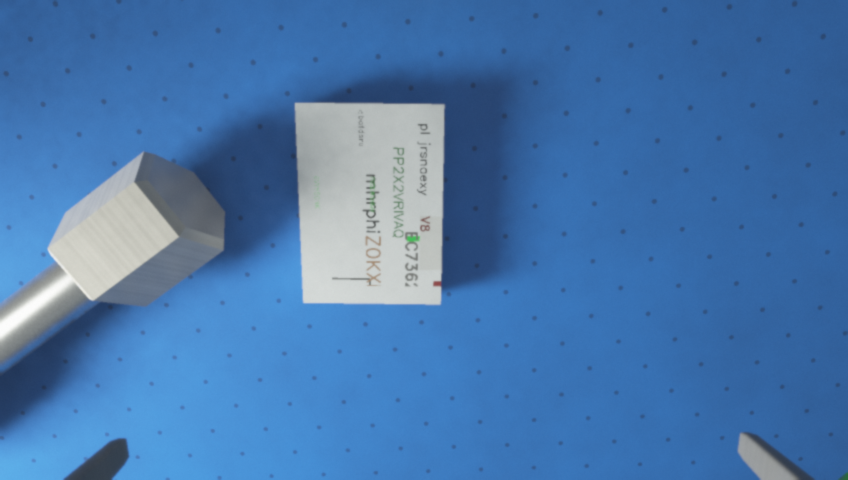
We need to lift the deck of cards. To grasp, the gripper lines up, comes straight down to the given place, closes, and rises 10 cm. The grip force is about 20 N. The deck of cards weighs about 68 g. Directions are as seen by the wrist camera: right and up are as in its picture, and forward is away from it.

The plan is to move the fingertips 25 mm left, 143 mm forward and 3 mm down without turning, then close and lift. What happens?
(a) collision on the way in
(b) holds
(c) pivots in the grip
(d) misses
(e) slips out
d

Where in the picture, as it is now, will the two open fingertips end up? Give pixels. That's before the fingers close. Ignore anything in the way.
[257, 324] and [486, 322]

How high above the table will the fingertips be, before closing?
9 mm

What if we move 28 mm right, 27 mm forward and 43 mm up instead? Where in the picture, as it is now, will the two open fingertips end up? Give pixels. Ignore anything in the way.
[321, 210] and [789, 203]
